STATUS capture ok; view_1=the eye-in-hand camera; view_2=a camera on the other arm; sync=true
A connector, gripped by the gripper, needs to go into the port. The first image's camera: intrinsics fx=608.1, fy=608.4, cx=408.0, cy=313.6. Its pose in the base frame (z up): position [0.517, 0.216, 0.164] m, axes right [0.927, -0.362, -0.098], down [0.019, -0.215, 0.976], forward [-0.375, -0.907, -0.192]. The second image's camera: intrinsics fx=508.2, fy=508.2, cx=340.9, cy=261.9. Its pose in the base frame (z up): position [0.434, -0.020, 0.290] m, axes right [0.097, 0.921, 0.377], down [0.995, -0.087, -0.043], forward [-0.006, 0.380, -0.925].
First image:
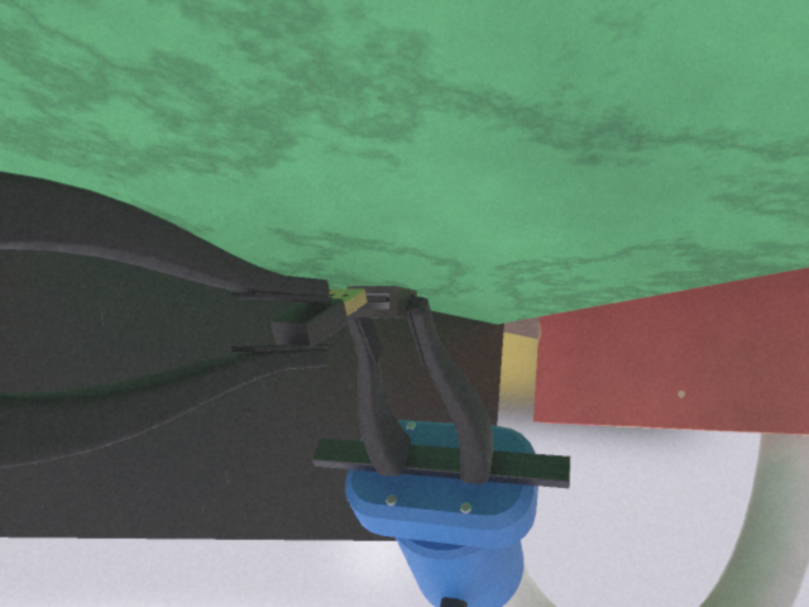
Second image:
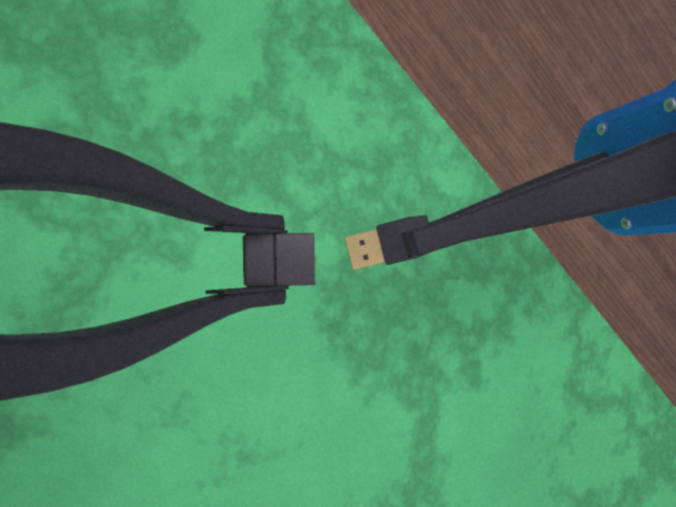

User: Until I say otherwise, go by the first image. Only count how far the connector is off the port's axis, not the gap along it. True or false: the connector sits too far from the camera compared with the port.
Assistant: True
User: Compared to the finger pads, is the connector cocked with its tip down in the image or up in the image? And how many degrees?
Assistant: up, 24 degrees
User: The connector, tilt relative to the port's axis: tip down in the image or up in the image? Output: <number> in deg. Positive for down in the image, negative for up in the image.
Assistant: -26
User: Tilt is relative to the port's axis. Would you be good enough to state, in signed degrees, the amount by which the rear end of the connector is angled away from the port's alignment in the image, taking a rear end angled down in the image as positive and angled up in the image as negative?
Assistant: +26°
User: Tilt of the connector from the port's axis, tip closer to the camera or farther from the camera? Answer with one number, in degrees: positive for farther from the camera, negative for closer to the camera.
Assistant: -11
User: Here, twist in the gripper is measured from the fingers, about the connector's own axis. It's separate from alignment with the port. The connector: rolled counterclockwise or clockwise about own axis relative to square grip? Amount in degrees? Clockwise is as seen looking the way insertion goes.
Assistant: clockwise, 3 degrees
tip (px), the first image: (350,295)
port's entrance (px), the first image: (371,301)
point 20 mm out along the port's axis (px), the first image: (347,298)
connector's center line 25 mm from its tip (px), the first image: (300,328)
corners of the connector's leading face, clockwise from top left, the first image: (333,288), (364,288), (367,302), (336,301)
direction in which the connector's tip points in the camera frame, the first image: [0.48, -0.39, 0.78]
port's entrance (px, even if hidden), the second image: (312,259)
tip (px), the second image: (349,253)
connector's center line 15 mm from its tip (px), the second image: (390,243)
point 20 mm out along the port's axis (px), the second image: (368,258)
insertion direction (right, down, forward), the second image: [-0.98, 0.02, -0.20]
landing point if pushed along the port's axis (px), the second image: (312,254)
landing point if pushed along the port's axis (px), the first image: (366,297)
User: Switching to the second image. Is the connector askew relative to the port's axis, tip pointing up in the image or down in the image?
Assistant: down
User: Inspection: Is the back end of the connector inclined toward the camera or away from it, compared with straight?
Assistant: The back end is inclined 25° toward the camera.
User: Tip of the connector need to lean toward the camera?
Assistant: Yes
